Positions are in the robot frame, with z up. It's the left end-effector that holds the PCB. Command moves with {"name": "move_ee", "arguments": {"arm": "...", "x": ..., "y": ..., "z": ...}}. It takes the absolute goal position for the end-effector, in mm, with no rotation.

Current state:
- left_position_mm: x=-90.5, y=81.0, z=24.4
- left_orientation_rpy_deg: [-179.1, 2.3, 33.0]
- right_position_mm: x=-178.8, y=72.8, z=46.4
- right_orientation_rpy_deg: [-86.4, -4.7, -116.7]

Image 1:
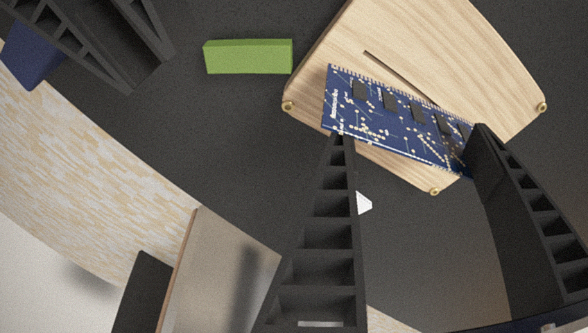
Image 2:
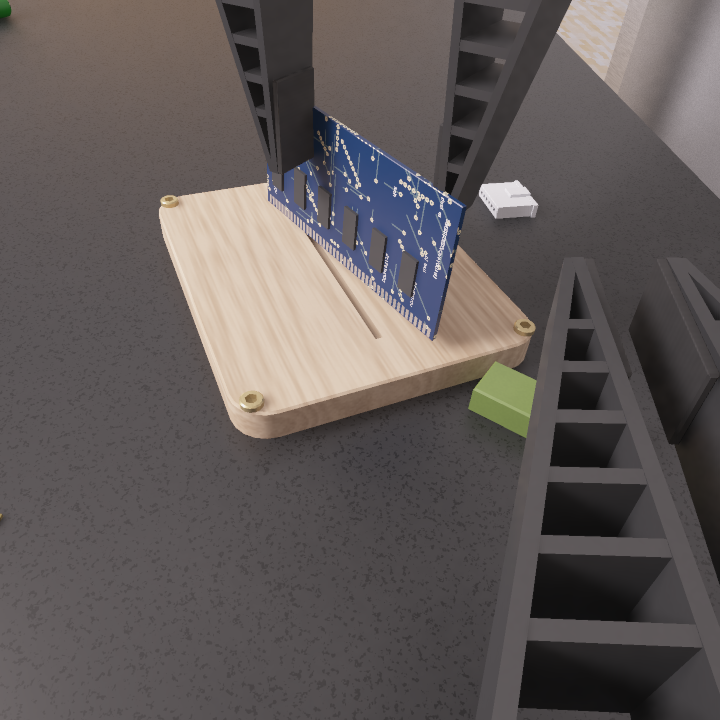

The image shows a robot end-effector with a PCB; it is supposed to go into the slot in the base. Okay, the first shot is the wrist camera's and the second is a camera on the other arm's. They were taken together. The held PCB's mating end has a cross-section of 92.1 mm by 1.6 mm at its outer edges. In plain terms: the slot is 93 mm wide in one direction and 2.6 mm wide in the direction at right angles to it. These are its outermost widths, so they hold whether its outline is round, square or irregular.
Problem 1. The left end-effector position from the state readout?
x=-90.5, y=81.0, z=24.4
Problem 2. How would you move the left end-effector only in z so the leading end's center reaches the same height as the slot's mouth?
{"name": "move_ee", "arguments": {"arm": "left", "x": -90.5, "y": 81.0, "z": 18.6}}
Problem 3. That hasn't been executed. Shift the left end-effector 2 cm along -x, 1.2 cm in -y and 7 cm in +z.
{"name": "move_ee", "arguments": {"arm": "left", "x": -110.5, "y": 69.0, "z": 94.4}}
